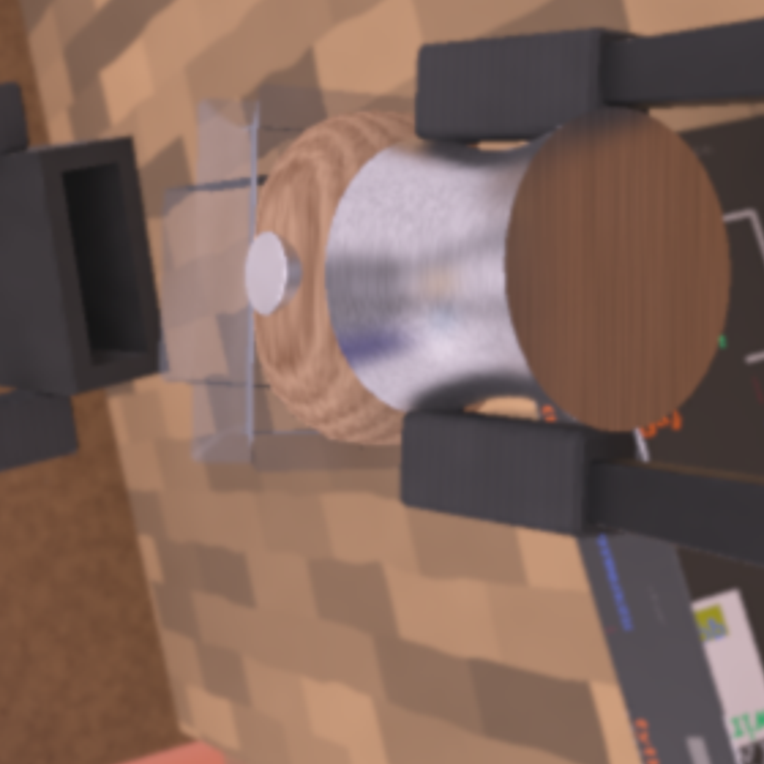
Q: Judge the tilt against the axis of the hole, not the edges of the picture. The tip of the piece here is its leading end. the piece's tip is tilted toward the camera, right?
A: no

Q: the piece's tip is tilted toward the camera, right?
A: no

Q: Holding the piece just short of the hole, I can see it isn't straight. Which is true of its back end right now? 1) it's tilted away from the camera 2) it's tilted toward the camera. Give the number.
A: 2

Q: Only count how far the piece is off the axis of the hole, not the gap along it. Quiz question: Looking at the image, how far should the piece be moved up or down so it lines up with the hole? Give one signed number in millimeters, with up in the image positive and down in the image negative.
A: +2.5 mm

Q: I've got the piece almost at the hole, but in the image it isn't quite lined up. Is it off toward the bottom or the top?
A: bottom

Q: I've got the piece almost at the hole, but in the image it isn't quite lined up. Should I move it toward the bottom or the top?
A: top

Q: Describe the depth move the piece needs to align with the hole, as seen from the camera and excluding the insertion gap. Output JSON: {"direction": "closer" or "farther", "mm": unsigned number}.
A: {"direction": "closer", "mm": 2.6}

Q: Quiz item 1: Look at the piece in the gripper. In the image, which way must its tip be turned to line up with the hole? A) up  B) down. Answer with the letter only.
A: A

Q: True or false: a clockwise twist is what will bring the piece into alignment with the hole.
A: False

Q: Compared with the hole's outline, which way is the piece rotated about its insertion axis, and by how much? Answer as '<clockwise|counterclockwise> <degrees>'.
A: clockwise 12.5

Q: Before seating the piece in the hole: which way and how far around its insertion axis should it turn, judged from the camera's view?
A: counterclockwise 12.5°
